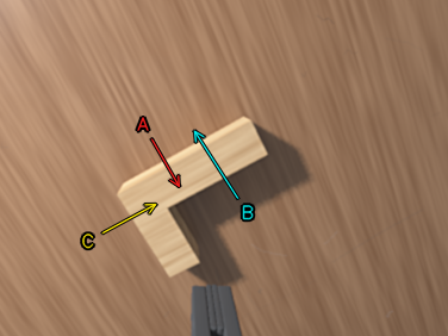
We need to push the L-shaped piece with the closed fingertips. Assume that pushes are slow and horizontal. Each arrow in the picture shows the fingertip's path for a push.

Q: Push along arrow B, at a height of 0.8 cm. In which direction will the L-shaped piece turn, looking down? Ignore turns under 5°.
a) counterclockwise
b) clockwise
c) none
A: a
